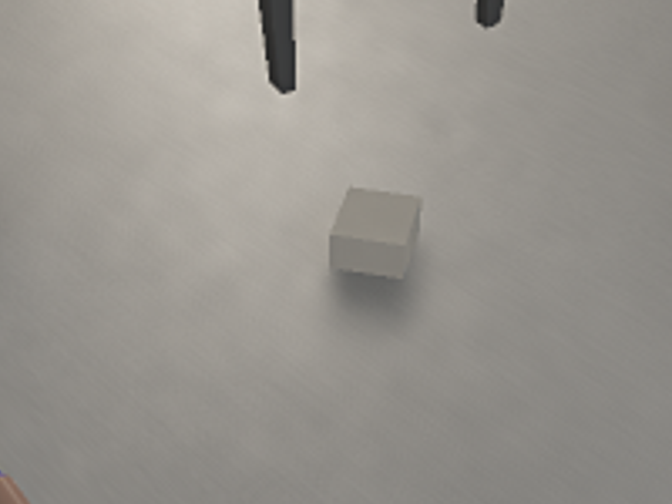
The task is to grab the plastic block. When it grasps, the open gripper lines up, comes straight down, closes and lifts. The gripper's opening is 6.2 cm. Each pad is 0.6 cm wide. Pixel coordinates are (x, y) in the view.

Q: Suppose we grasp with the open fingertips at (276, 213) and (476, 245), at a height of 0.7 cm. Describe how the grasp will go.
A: It's held firmly, and lifts cleanly.
